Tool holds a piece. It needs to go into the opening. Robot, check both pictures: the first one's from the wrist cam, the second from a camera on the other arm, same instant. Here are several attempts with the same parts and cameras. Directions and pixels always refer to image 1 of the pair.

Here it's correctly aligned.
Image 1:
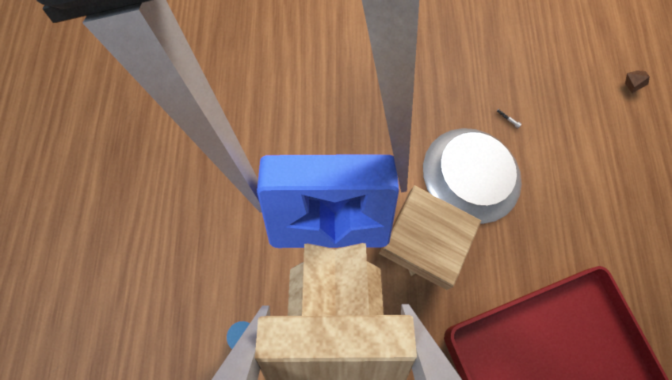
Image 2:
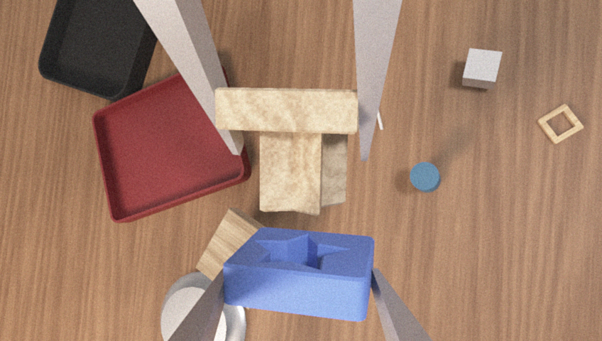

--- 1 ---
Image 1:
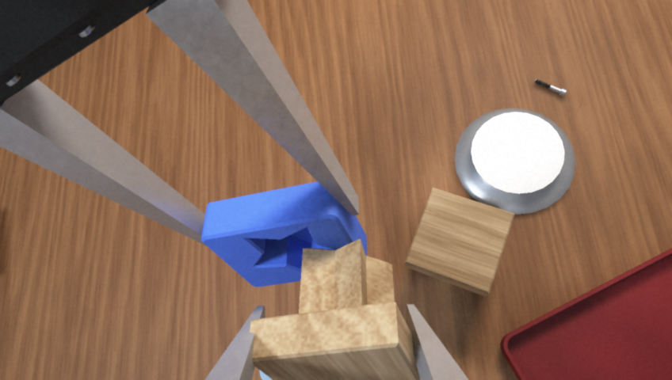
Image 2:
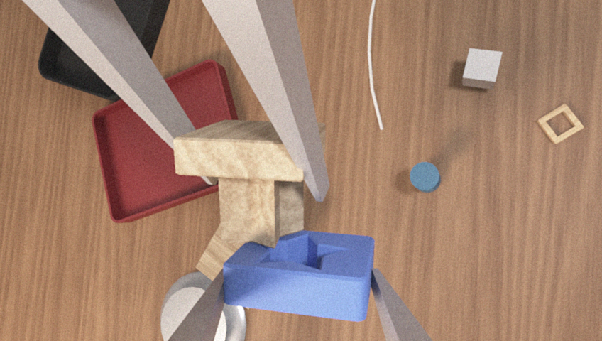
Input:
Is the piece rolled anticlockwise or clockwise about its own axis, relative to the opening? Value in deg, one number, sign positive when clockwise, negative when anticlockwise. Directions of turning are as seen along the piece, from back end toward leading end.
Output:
0

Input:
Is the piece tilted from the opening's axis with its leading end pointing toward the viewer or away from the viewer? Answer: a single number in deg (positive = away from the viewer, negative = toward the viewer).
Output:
4

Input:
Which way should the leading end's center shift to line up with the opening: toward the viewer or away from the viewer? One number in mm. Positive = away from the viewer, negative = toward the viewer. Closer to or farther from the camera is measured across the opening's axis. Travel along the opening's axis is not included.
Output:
-0.8

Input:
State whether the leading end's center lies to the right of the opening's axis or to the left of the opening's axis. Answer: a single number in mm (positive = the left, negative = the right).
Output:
-23.3

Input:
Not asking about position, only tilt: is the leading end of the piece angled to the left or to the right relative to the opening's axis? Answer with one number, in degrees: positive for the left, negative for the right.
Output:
-1
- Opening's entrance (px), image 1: (292, 253)
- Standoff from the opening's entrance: 3.5 mm

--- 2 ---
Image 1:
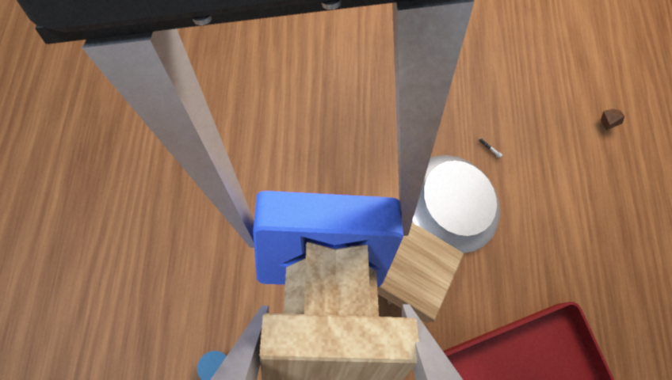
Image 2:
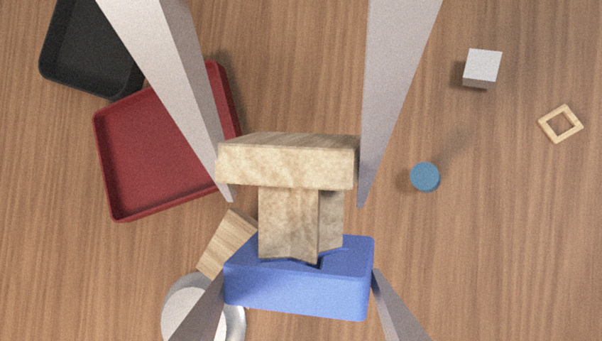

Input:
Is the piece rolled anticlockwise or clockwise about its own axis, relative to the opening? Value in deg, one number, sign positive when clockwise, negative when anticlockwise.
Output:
0

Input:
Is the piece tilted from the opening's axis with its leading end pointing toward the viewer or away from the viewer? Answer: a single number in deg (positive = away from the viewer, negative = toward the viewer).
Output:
0

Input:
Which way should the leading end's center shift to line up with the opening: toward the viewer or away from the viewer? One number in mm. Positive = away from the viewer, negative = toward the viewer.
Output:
-0.1

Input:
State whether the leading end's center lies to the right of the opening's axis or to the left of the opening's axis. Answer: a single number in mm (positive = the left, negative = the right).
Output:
-0.8

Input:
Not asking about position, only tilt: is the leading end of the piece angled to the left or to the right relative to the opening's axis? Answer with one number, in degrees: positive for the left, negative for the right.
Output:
0
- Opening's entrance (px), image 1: (331, 259)
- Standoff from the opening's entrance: 0.2 mm

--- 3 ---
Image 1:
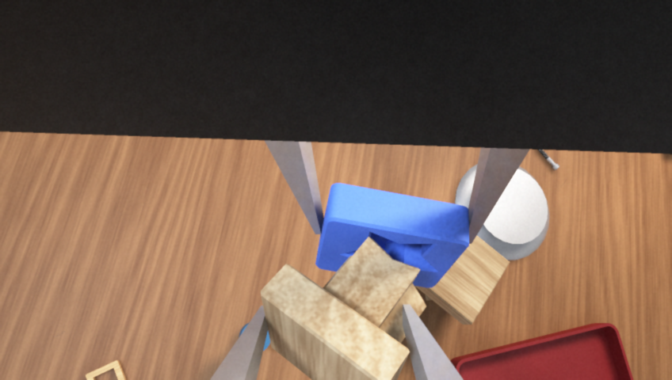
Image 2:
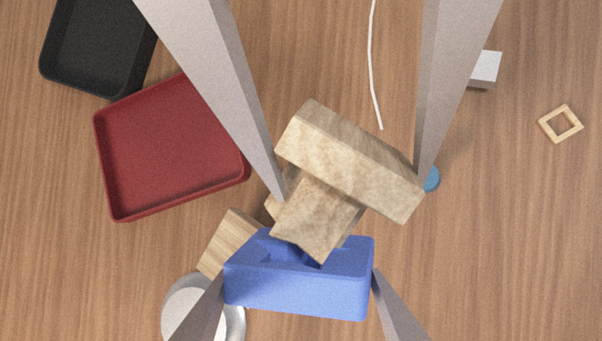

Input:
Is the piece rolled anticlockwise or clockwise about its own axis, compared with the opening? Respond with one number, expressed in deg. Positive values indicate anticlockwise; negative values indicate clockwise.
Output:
7

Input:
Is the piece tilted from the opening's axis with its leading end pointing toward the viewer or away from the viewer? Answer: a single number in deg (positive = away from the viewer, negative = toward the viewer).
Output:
8

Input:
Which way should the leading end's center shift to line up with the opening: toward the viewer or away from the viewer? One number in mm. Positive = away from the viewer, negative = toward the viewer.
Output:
3.9

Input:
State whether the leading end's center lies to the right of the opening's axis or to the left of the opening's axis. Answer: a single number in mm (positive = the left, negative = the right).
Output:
0.7

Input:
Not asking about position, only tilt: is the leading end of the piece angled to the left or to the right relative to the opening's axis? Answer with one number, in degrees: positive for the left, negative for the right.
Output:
-29
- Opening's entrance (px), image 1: (392, 256)
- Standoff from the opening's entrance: 9.1 mm

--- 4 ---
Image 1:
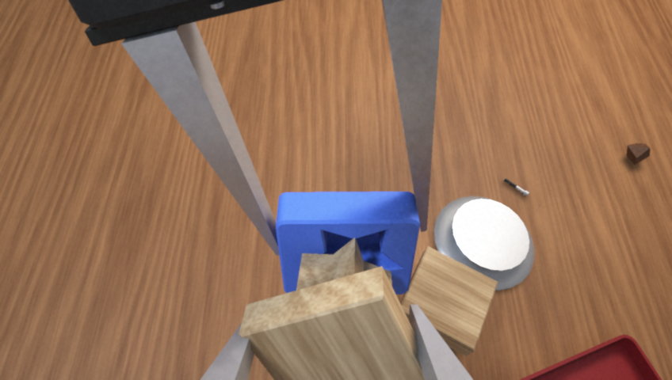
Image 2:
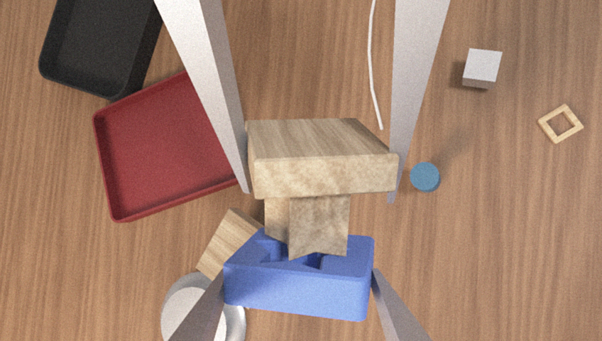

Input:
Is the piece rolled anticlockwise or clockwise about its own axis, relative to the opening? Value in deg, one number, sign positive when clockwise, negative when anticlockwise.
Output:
-23

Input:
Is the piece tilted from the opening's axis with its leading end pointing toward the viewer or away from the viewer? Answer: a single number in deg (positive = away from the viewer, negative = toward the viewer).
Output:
11

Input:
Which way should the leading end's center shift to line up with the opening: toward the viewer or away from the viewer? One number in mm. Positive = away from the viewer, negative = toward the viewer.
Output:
-4.9

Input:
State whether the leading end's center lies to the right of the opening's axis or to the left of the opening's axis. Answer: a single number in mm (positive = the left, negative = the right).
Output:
4.9

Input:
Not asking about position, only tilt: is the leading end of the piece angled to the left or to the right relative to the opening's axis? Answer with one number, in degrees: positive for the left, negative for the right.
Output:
-3
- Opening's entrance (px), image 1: (353, 258)
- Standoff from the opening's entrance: 3.5 mm
